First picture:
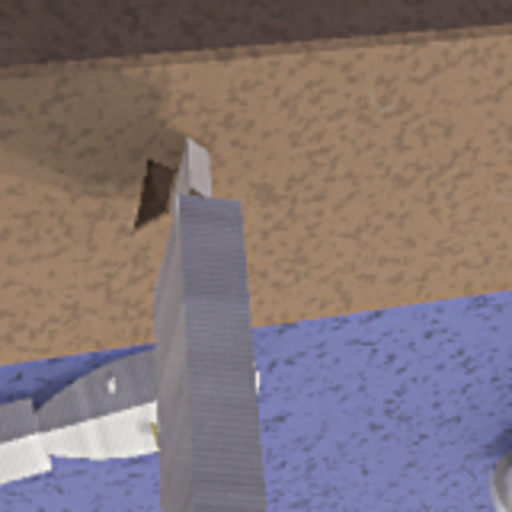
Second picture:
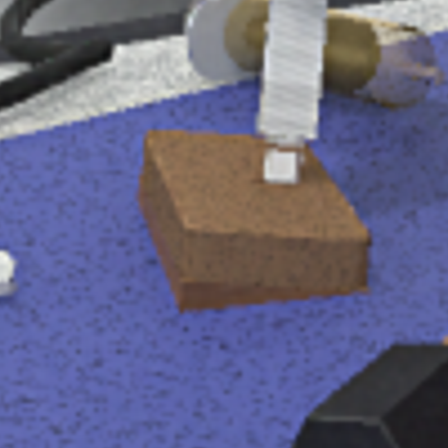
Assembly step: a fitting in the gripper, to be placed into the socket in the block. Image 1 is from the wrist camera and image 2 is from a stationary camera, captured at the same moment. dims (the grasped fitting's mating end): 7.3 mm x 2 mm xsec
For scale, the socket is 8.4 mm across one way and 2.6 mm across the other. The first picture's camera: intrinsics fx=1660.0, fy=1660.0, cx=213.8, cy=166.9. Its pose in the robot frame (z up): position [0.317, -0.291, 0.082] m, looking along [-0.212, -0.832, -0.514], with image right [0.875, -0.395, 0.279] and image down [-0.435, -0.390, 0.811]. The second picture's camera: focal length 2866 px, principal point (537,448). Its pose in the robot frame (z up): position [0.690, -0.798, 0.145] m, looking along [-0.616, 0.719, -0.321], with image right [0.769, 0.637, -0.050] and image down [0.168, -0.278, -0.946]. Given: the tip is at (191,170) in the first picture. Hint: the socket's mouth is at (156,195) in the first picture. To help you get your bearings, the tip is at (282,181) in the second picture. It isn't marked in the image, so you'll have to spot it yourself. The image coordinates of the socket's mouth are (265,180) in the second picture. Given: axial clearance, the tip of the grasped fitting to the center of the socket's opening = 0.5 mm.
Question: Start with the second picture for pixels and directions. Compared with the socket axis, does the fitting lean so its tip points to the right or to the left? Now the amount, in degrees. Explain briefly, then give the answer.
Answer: Tip at (282,181)
30 mm back along its center line: (295,32)
If it were straight, that would be at (295,33)
The difference has a component of 0.3 px to the right
At about 5.04 px/mm, that's 0.3 / 5.04 = 0.1 mm
Its rear end leans asin(0.1 / 30) = 0° that way
=> 0°
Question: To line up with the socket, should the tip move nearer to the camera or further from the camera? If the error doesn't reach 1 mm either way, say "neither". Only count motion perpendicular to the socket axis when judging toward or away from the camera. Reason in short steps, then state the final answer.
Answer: The second picture: tip at (282,181), socket at (265,180)
The first picture: tip at (191,170), socket at (156,195)
Let g be the gap along the axis, d the offset away from the second picture's camera, and s the offset to the right in the second picture
s ≈ 3.4 mm
In the second picture it looks 0.1 mm out along the axis: 0.98 g + 0.21 d = 0.1
In the first picture it looks 3.4 mm across the axis (right is positive): -0.85 d + 0.53 s = 3.4
Solving: g = 0.5 mm, d = -1.9 mm
=> Further
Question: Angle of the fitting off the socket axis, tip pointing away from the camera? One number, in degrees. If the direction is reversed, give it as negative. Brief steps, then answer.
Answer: If it were straight, the fitting would be seen about 78° from end-on
It's seen about 94° from end-on
Its rear end leans 94 - 78 = 16° further from the camera, so its tip points nearer to the camera
=> -16
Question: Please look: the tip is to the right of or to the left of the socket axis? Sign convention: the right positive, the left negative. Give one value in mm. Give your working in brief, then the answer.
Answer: Tip at (282,181), socket at (265,180)
Gap along the axis ≈ 0.5 mm
Pushed straight in, it lands at (281,184)
Its miss has a component of 16.8 px to the right
Scale that way ≈ 5.0 px/mm
Offset = 16.8 / 5.0 = 3.4 mm
=> +3.4
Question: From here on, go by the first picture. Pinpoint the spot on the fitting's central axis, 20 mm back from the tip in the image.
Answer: (202,357)
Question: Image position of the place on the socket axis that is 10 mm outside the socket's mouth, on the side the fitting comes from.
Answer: (193,286)
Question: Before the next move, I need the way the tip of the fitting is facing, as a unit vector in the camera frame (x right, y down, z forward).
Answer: [-0.05, -0.67, 0.74]
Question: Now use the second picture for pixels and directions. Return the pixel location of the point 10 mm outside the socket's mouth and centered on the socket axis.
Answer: (269,131)
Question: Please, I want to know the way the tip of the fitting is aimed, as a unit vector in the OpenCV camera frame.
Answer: [-0.09, 1.00, 0.01]
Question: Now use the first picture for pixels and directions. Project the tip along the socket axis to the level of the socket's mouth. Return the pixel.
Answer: (189,165)
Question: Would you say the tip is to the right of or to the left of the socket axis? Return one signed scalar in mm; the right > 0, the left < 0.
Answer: +3.4
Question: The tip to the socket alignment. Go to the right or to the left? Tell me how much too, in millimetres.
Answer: 3.4 mm left
